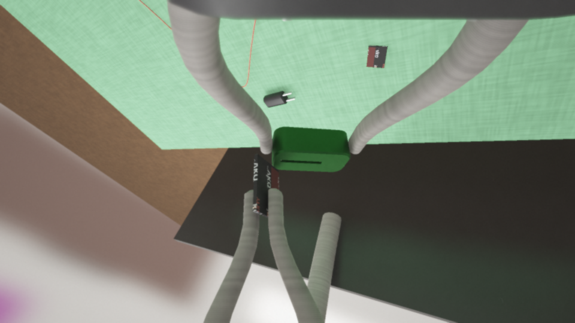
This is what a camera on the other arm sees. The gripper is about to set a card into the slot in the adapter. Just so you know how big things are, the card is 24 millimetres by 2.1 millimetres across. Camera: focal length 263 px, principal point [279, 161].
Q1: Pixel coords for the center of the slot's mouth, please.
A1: [301, 162]
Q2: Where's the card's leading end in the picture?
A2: [267, 162]
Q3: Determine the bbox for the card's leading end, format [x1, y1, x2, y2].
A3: [254, 153, 278, 170]
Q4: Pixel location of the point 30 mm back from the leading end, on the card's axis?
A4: [267, 213]
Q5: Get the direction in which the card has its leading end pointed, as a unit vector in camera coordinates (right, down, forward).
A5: [-0.02, -0.88, 0.47]
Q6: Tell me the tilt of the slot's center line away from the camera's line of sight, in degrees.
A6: 63 degrees
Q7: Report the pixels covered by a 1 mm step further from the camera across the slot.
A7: 0.8
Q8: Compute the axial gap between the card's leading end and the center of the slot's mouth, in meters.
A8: 0.001 m
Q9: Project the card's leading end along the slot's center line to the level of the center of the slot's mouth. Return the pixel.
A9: [267, 161]
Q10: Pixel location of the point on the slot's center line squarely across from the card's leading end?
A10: [301, 163]
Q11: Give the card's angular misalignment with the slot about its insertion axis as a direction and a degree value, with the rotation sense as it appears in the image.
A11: clockwise 54 deg
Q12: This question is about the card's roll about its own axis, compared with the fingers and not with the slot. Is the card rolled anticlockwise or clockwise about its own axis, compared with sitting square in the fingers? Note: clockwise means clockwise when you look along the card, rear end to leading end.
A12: anticlockwise
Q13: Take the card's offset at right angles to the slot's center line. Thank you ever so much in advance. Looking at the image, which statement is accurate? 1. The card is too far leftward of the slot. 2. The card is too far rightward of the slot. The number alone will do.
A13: 1
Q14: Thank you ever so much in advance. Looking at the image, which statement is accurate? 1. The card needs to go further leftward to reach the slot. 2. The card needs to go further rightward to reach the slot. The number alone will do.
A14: 2
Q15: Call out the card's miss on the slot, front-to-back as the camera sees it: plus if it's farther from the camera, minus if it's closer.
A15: -3 mm
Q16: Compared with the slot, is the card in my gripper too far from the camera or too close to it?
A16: It's too close to the camera.
